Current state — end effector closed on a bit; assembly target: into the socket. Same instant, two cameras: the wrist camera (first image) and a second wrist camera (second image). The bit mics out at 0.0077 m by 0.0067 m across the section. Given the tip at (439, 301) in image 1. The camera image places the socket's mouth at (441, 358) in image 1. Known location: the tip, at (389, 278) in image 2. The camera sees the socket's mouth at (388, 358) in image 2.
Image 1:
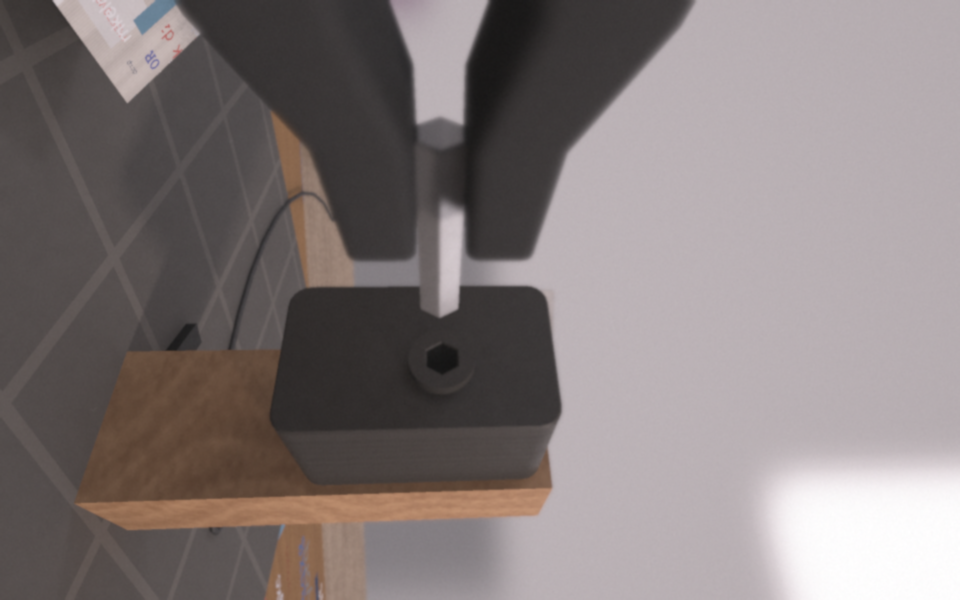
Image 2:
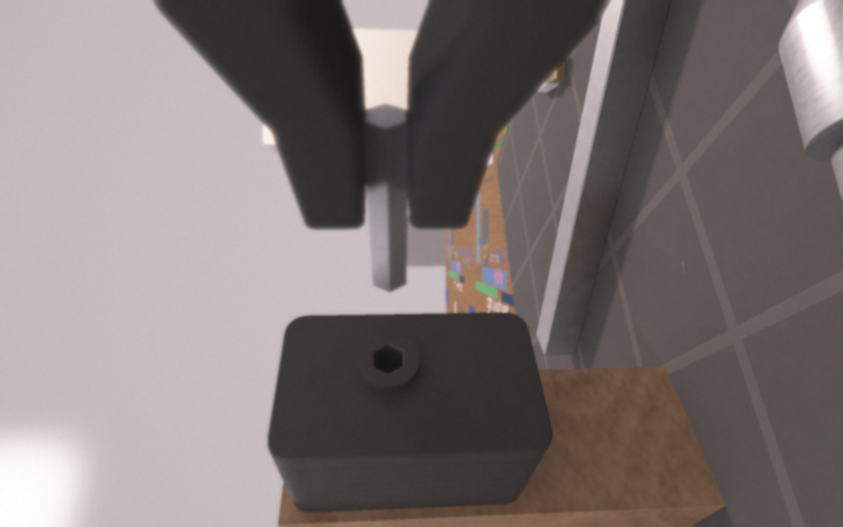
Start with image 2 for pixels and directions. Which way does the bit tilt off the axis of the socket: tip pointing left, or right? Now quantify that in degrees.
right, 1°

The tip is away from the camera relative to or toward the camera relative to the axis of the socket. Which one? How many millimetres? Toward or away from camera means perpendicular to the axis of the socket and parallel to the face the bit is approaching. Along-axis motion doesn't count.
away, 3 mm

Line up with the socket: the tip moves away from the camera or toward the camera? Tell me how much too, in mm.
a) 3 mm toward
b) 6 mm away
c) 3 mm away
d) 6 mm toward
a

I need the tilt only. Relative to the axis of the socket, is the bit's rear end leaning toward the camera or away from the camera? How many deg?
toward, 1°

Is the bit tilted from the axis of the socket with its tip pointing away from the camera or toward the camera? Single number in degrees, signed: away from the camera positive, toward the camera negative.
+1

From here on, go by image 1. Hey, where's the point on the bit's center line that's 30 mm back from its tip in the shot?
(440, 177)

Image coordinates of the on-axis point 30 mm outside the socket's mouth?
(441, 278)

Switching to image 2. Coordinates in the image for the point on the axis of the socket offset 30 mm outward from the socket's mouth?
(387, 276)

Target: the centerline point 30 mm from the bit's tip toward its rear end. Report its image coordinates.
(386, 158)

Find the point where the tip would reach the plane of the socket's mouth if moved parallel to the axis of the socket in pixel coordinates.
(390, 349)

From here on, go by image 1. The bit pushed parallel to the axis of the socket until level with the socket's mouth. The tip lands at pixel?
(440, 368)
